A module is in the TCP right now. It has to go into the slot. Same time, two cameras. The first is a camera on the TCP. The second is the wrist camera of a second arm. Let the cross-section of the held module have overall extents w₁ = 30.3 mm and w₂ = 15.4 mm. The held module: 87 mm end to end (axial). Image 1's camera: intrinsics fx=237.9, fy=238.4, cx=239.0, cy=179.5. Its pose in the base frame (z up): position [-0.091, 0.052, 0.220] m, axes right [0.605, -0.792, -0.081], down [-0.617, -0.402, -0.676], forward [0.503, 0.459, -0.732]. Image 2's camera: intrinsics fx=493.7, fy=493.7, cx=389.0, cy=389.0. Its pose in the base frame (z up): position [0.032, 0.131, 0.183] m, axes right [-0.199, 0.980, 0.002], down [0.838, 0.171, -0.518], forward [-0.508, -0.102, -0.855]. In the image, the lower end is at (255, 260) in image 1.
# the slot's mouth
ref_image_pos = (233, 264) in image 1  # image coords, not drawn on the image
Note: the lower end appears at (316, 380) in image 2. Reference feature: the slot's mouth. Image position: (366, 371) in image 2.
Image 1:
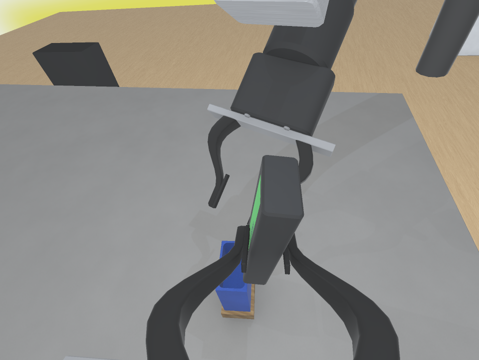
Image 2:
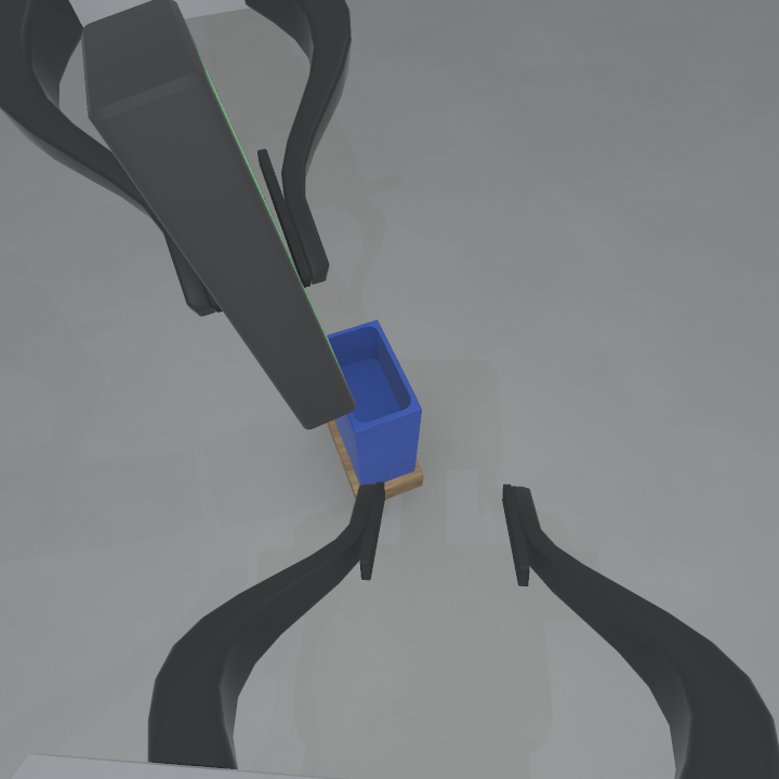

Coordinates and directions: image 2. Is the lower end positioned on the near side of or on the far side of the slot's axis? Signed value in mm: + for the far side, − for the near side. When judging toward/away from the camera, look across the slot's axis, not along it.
-4
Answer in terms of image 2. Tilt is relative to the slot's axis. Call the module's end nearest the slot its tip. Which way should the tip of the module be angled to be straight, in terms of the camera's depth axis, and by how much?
Away from the camera, 2°
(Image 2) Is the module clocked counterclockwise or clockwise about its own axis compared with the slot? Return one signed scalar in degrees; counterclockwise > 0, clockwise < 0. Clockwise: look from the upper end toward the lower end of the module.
0
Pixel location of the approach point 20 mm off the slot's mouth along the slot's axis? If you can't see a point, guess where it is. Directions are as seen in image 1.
(230, 250)
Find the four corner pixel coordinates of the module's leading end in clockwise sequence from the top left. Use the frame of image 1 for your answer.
(246, 240), (265, 241), (265, 283), (244, 282)
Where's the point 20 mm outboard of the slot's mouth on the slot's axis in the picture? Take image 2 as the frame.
(363, 330)
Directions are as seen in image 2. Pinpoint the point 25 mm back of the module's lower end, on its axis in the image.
(286, 325)
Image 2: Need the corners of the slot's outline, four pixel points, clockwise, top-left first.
(322, 340), (374, 323), (414, 405), (357, 425)
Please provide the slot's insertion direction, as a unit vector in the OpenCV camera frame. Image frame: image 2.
[0.00, 0.52, 0.86]
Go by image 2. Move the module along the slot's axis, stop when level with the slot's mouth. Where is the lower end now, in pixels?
(318, 389)
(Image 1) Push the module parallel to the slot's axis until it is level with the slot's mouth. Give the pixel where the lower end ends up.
(255, 264)
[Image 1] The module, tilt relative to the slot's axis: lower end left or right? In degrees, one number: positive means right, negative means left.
-8
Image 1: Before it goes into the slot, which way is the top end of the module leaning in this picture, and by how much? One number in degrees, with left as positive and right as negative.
-8°
